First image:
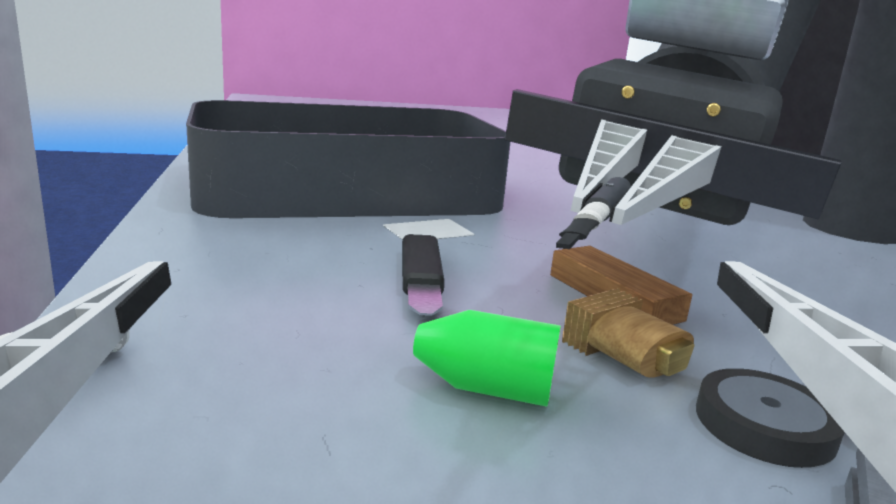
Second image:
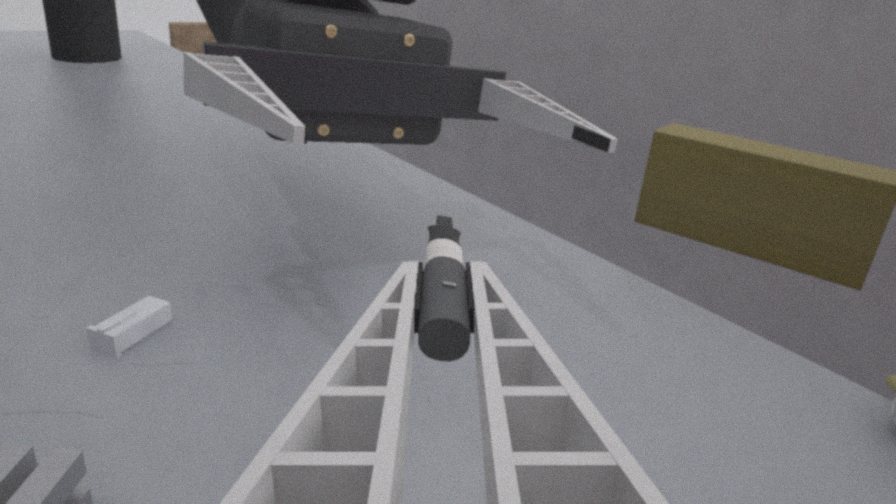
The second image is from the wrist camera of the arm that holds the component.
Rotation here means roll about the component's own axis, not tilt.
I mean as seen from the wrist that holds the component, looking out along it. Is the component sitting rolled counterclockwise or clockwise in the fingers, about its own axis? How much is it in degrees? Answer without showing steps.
11° clockwise
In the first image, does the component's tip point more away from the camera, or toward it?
Toward
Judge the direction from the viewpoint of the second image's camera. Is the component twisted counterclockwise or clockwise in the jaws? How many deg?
11° clockwise
